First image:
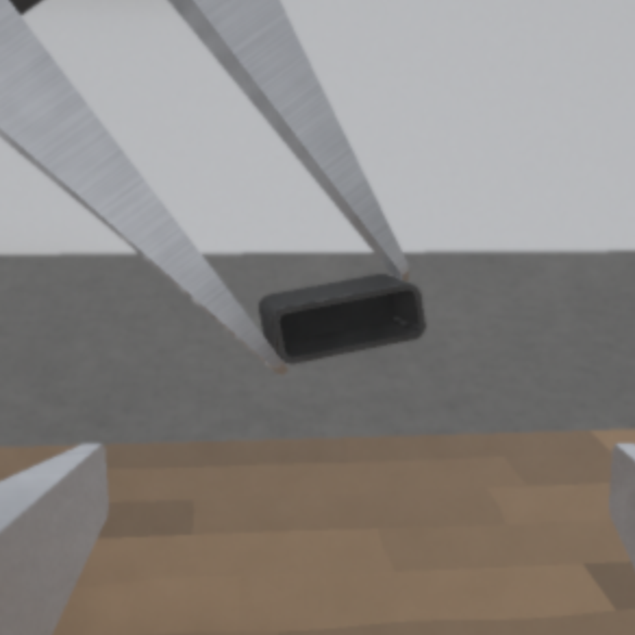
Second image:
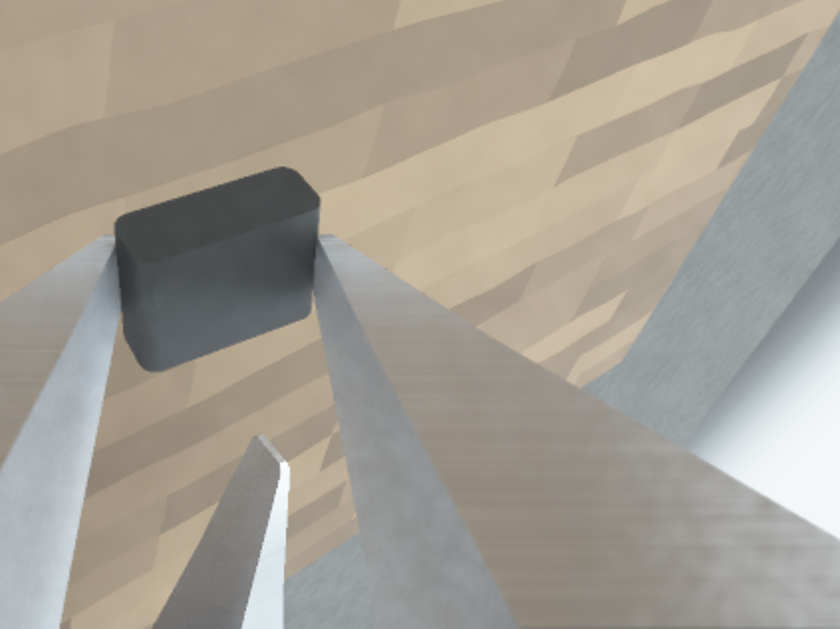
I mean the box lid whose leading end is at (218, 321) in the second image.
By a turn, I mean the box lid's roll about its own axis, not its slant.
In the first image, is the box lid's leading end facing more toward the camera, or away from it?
Toward

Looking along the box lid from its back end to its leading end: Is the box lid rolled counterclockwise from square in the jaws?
Yes

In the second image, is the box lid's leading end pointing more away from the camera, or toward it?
Away

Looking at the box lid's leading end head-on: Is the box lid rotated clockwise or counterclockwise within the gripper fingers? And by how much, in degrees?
Clockwise, 26.1°
